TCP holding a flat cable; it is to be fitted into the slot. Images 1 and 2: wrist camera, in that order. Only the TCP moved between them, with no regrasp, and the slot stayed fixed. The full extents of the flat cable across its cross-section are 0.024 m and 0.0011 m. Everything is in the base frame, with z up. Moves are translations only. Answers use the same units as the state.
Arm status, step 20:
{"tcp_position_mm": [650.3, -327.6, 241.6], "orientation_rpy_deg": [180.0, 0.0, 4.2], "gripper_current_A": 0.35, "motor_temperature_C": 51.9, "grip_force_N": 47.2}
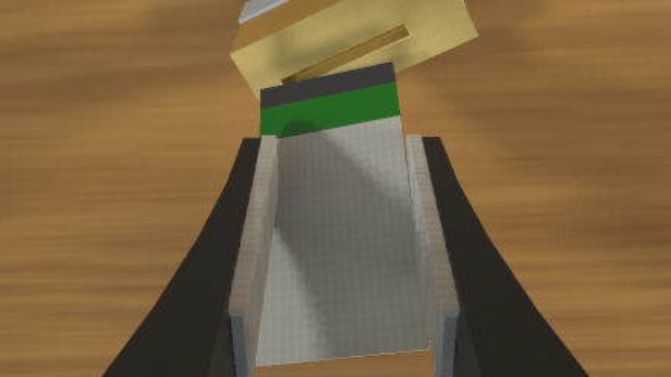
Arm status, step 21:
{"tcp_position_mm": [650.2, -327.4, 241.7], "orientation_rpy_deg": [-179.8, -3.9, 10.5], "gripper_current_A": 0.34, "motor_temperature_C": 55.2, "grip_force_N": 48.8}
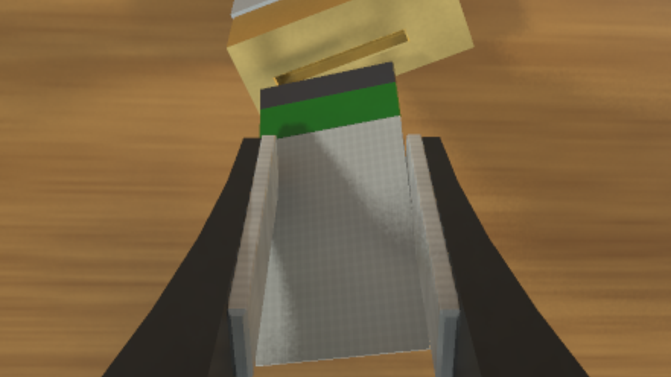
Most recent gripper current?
0.34 A
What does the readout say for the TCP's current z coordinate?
241.7 mm
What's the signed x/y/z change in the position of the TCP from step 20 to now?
[-0.1, 0.2, 0.1]
